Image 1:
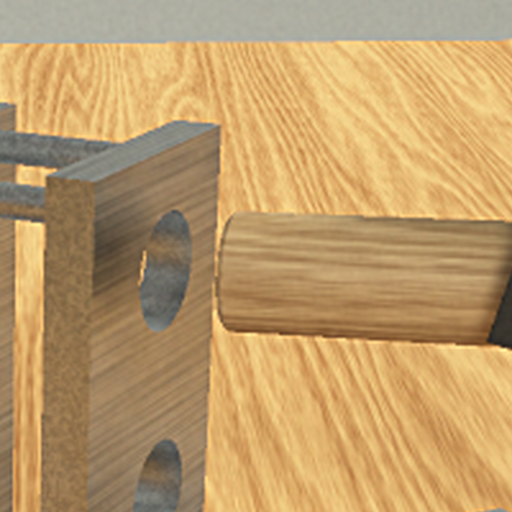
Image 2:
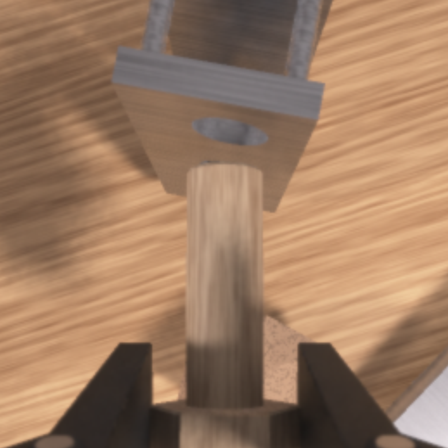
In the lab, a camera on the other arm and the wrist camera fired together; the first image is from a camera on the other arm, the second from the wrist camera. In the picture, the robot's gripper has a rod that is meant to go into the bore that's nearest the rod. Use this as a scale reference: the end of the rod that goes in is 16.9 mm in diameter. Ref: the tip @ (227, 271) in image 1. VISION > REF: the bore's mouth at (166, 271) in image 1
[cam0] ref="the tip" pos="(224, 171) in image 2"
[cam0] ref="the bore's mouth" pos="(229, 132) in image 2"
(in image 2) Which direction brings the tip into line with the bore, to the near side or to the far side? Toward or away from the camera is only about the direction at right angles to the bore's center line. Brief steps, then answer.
Image 2: tip at (224, 171), bore at (229, 132)
Image 1: tip at (227, 271), bore at (166, 271)
Let g be the gap along the axis, d the offset away from image 2's camera, and s the offset to the right in image 2
s ≈ 0.5 mm
In image 2 it looks 8.4 mm out along the axis: 0.96 g + 0.3 d = 8.4
In image 1 it looks -1.1 mm across the axis (down is positive): 0.97 d - 0.24 s = -1.1
Solving: g = 9.1 mm, d = -1.0 mm
Final answer: far side

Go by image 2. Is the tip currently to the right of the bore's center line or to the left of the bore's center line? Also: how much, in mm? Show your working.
Tip at (224, 171), bore at (229, 132)
Gap along the axis ≈ 9.1 mm
Pushed straight in, it lands at (232, 131)
Its miss has a component of 2.4 px right
Scale that way ≈ 4.49 px/mm
Offset = 2.4 / 4.49 = 0.5 mm
Final answer: right, 0.5 mm

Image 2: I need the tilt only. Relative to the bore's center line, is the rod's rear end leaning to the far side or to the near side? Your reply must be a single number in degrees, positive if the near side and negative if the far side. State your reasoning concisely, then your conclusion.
If it were straight, the rod would be seen about 76° from end-on
It's seen about 74° from end-on
Its rear end leans 76 - 74 = 2° to the near side, so its tip points to the far side
Final answer: 2

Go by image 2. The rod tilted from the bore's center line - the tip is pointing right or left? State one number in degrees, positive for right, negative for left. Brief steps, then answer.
Tip at (224, 171)
50 mm back along its center line: (224, 399)
If it were straight, that would be at (182, 394)
The difference has a component of 41.7 px right
At about 4.61 px/mm, that's 41.7 / 4.61 = 9.0 mm
Its rear end leans asin(9.0 / 50) = 10° that way, so its tip points left
Final answer: -10

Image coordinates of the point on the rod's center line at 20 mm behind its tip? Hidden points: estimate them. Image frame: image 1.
(372, 278)

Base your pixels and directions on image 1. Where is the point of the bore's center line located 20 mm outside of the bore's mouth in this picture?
(299, 289)

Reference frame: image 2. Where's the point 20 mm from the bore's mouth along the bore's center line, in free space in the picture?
(213, 219)

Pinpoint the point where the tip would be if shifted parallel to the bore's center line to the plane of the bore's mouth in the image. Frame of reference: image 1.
(168, 263)
